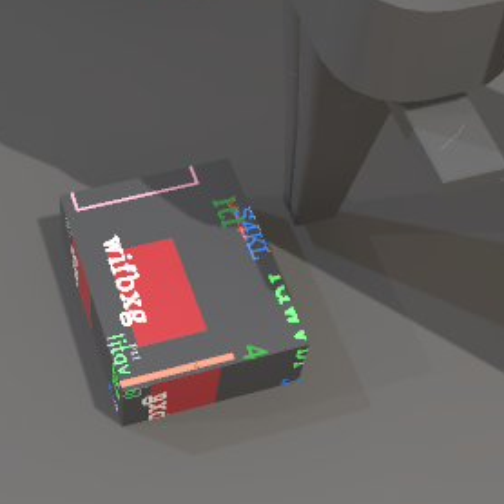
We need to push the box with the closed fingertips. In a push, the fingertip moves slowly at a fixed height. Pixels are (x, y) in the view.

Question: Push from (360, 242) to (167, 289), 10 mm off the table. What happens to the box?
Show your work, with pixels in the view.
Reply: In the view, it goes mostly left.
The center of mass is at (177, 287).
The push's line passes through the center of mass.
Pushing left, through the center of mass, slides it with almost no turn.
Answer: It slides along with almost no turn.
